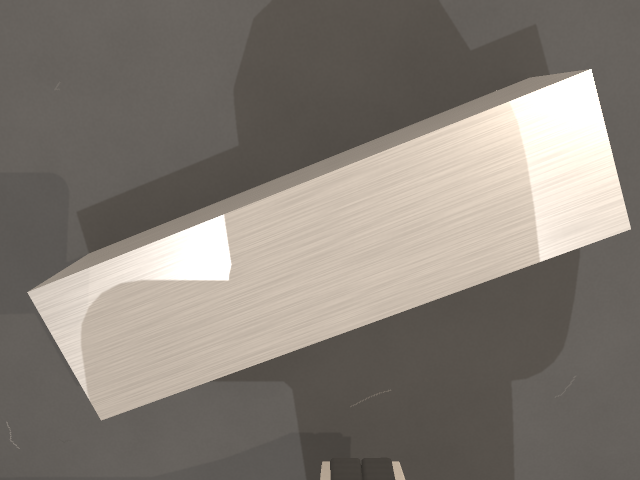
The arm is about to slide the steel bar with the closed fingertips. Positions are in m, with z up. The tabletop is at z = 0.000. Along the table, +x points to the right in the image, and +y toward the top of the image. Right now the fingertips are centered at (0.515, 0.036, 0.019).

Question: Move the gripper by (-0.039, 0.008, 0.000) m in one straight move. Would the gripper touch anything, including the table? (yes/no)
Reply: no

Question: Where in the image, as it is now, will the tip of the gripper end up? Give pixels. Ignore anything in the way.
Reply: (216, 452)

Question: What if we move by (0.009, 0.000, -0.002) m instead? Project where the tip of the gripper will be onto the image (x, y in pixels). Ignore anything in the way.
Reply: (390, 473)
